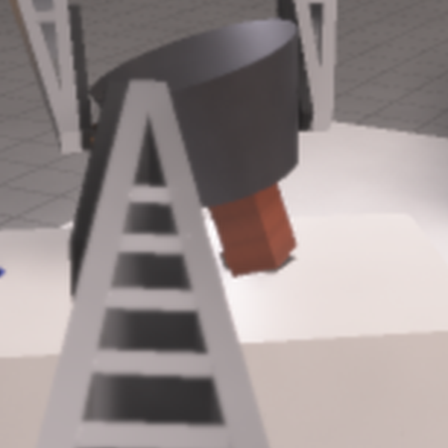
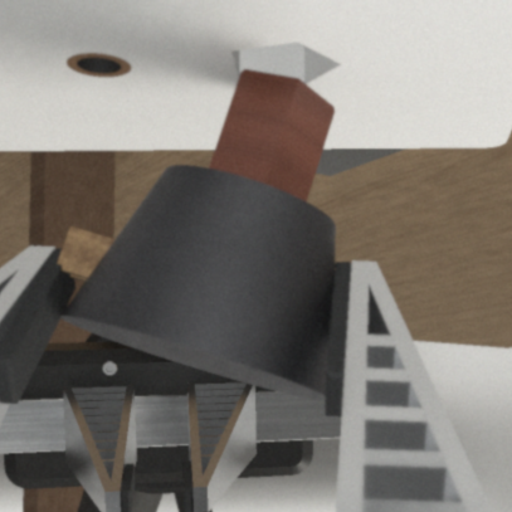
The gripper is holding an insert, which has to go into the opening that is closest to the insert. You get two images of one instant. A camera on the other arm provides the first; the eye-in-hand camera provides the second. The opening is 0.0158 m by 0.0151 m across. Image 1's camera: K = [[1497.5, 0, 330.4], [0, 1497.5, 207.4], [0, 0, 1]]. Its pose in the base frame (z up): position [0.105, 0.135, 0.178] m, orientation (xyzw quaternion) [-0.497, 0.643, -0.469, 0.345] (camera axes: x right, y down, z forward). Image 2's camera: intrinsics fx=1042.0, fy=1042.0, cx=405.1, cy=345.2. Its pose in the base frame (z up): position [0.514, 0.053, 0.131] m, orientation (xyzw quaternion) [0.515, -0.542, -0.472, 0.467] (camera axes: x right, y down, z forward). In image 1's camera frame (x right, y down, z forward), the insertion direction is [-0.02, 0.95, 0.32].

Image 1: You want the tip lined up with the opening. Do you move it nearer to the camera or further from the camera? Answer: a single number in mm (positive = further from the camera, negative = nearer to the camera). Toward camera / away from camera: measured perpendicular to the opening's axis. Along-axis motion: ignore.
5.4
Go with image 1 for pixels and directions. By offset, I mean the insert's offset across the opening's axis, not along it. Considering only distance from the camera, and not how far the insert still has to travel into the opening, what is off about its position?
It is too close to the camera
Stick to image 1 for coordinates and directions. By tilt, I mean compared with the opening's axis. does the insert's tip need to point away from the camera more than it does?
no
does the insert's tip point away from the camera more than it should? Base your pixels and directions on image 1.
yes
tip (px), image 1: (260, 260)
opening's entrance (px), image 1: (255, 259)
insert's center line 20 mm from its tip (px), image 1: (228, 165)
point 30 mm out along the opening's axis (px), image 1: (256, 111)
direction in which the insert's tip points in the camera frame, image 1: [0.28, 0.89, 0.35]
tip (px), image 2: (286, 92)
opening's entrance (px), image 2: (283, 64)
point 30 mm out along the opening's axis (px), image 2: (284, 272)
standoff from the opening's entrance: 2.0 mm
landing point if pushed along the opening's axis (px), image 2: (286, 78)
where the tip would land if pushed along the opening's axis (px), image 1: (260, 269)
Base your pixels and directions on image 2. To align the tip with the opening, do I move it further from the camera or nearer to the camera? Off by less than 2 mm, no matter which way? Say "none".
nearer
